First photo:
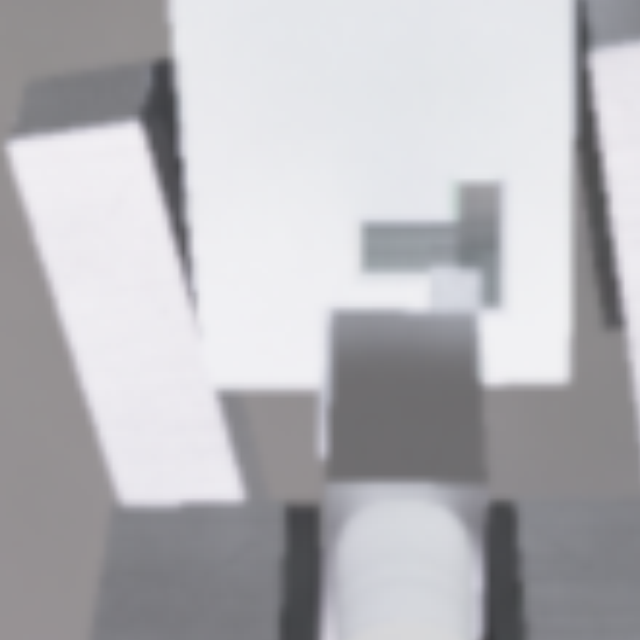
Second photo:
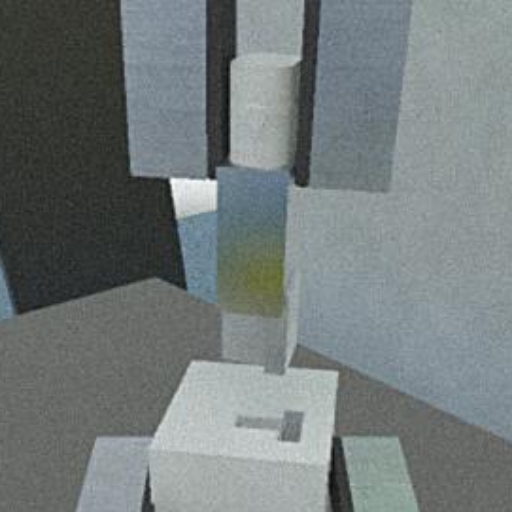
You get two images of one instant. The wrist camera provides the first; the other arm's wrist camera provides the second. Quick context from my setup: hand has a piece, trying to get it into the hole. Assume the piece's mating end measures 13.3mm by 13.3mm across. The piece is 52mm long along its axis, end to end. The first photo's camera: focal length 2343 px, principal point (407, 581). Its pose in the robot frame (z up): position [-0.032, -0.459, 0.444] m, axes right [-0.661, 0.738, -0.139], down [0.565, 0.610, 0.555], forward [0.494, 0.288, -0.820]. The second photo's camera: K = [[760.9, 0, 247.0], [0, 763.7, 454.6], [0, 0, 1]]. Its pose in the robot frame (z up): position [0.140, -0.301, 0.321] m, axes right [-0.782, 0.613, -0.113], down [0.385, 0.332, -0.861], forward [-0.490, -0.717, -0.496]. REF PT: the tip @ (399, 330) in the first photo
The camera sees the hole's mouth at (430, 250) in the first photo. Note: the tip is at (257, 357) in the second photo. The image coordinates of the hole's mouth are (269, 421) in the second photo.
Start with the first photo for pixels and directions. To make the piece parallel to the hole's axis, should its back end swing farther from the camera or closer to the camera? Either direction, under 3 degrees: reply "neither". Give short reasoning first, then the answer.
Tip at (399, 330)
30 mm back along its center line: (401, 530)
If it were straight, that would be at (394, 517)
The difference has a component of 12.2 px farther from the camera
At about 10.81 px/mm, that's 12.2 / 10.81 = 1.1 mm
Its back end leans asin(1.1 / 30) = 2° that way, so its tip points closer to the camera
So: neither
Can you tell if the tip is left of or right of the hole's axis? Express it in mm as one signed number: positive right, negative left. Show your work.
Tip at (399, 330), hole at (430, 250)
Gap along the axis ≈ 14.4 mm
Pushed straight in, it lands at (401, 256)
Its miss has a component of 29.4 px left
Scale that way ≈ 10.79 px/mm
Offset = 29.4 / 10.79 = 2.7 mm
So: -2.7
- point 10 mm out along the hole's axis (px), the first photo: (430, 301)
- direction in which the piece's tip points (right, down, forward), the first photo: [-0.01, -0.60, 0.80]
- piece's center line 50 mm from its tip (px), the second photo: (266, 76)
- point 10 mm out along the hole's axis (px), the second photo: (270, 377)
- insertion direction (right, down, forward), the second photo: [-0.01, 0.85, 0.53]
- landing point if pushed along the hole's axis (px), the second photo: (256, 421)
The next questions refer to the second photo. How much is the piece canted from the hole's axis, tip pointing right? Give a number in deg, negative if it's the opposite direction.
-1
